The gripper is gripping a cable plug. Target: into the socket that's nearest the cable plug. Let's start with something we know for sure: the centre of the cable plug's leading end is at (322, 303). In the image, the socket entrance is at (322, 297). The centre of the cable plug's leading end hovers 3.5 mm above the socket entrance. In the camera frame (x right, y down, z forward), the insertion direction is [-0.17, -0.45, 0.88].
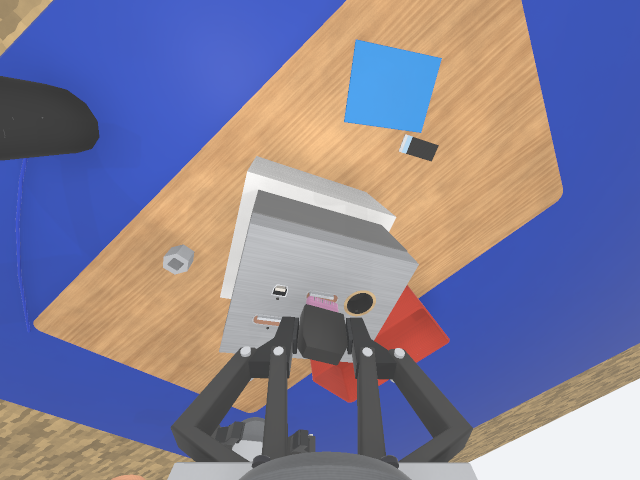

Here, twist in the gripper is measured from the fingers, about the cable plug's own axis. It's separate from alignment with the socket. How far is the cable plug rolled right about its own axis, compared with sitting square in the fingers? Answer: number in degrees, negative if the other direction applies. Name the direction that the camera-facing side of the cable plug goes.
17.7
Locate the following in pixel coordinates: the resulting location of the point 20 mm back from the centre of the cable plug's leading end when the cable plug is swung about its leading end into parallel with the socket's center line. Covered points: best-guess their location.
(327, 326)
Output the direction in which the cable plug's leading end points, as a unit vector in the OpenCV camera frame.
[-0.01, -0.40, 0.92]
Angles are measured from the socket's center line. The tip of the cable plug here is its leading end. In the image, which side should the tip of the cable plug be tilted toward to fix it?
Left
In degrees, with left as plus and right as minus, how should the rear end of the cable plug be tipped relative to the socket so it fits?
-8.4°
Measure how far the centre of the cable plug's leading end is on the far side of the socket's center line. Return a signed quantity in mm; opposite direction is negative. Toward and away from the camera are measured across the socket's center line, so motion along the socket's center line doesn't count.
1.6
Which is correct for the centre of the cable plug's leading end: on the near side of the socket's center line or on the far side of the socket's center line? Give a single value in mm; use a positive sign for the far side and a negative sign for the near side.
1.6
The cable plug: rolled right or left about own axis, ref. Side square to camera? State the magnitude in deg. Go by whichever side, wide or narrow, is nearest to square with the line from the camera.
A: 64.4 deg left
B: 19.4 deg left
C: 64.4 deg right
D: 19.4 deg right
D
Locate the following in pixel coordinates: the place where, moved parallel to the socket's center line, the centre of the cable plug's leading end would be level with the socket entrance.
(321, 299)
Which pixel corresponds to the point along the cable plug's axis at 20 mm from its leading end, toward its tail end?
(322, 325)
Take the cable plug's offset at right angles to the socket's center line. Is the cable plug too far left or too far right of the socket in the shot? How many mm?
Left, 1.1 mm
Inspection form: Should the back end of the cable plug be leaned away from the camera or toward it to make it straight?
The back end should be leaned 5.2° away from the camera.
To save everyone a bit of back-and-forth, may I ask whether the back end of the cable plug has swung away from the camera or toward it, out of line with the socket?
Toward
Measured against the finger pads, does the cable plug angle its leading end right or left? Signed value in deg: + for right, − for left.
0.0
